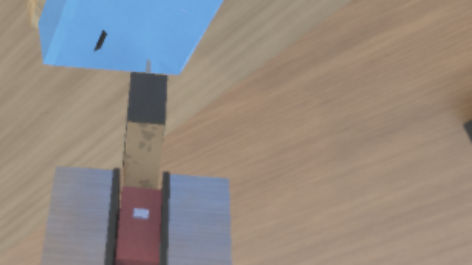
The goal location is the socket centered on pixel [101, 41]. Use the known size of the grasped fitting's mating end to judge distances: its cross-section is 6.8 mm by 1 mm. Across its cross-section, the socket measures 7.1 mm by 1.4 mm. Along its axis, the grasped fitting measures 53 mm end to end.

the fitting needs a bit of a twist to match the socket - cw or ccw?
cw
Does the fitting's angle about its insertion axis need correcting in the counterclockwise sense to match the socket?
No.
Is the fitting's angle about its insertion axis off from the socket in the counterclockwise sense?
Yes.
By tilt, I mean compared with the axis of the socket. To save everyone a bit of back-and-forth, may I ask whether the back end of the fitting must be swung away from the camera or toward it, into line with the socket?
Away
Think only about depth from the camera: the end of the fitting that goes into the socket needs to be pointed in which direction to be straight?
Toward the camera
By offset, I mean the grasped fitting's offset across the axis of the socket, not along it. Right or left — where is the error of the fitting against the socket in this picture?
Right
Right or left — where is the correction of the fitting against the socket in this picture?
Left
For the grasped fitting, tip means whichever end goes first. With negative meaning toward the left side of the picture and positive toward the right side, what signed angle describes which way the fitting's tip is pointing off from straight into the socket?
+12°
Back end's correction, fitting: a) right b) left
a
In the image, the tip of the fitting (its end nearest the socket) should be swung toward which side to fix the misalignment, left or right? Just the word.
left
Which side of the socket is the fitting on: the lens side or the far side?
the far side
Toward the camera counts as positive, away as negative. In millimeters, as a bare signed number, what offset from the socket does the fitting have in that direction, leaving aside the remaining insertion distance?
-8.8
